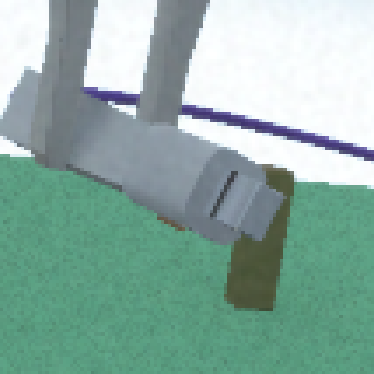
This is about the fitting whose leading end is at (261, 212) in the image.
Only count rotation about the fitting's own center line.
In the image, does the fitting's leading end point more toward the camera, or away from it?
Toward
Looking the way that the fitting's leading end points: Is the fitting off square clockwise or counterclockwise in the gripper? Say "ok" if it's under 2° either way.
Counterclockwise
